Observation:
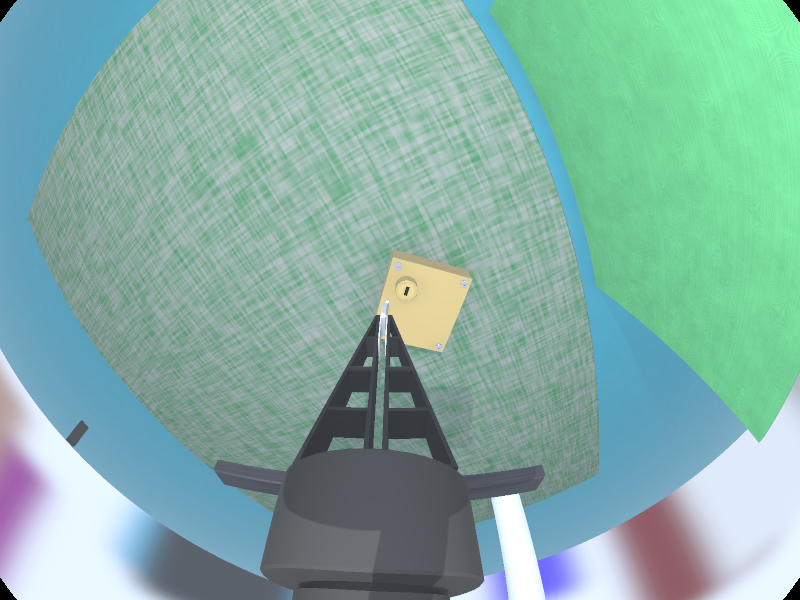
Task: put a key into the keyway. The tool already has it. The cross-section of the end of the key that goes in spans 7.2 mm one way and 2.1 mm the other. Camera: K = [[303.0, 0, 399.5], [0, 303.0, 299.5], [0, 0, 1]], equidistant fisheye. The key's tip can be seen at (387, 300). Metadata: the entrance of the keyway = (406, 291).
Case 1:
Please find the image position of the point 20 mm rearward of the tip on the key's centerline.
(385, 312)

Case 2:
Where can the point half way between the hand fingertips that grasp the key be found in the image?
(384, 322)

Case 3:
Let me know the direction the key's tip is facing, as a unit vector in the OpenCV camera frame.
[0.04, -0.44, 0.89]

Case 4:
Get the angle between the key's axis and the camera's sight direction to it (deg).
27

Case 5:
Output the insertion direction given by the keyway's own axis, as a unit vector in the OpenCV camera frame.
[-0.02, -0.43, 0.90]

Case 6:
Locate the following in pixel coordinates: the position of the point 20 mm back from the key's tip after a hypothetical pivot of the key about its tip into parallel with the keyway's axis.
(387, 312)

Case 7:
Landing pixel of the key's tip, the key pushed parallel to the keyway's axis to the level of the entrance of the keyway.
(387, 298)

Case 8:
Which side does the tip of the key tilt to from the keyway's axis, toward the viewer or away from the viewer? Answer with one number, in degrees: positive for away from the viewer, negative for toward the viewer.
-1

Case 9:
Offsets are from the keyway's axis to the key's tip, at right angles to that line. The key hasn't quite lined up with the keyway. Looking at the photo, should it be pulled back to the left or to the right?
It should be pulled back to the right.

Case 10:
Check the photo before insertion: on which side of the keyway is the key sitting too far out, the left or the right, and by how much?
The left, 14.8 mm

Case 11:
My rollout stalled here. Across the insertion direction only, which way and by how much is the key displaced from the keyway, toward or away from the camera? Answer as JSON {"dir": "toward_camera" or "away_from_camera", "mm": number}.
{"dir": "away_from_camera", "mm": 6.4}

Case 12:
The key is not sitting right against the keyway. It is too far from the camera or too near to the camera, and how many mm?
Too far from the camera, by 6.4 mm.

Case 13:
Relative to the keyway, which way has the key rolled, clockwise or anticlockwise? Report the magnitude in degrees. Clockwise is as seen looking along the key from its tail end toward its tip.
Hard to tell from this view: somewhere between 4° clockwise and 24° anticlockwise. I'd look again from closer, or from another side.

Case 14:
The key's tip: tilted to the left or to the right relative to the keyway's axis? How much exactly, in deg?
3° right
